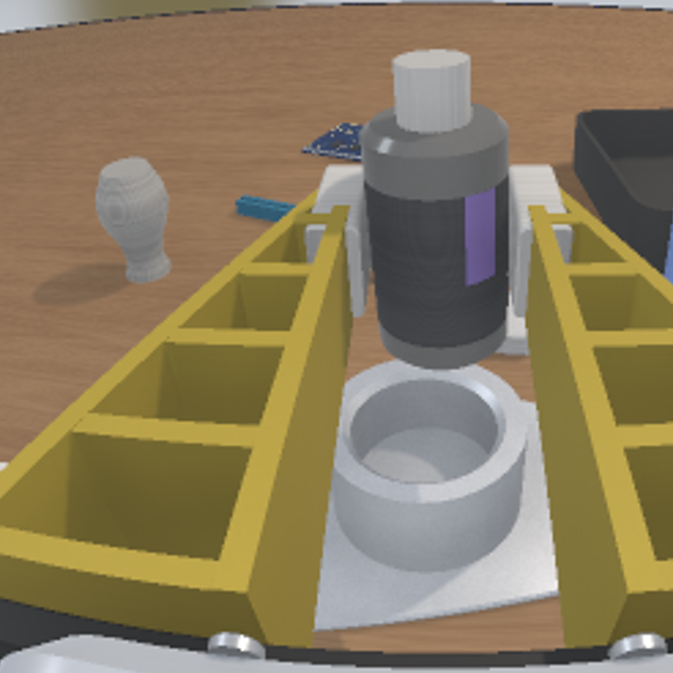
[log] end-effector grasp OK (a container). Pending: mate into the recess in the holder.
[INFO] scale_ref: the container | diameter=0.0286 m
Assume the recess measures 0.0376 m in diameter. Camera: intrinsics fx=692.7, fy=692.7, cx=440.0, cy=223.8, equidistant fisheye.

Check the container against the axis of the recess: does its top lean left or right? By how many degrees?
left, 1.2 degrees

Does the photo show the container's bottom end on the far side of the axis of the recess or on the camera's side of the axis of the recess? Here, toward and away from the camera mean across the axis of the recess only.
camera's side

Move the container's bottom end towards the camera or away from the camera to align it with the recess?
away

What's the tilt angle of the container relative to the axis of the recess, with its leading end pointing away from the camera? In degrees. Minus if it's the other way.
-0.9

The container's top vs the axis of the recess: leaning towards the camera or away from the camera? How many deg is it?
away, 0.9 degrees
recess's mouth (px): [423, 422]
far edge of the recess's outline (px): [422, 373]
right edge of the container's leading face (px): [498, 332]
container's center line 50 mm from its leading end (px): [434, 123]
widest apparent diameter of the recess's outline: 148 px
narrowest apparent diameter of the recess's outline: 104 px
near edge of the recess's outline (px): [424, 477]
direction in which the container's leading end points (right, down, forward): [0.04, 0.88, 0.47]
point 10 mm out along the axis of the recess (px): [422, 393]
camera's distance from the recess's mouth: 17.7 cm
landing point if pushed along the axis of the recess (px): [445, 426]
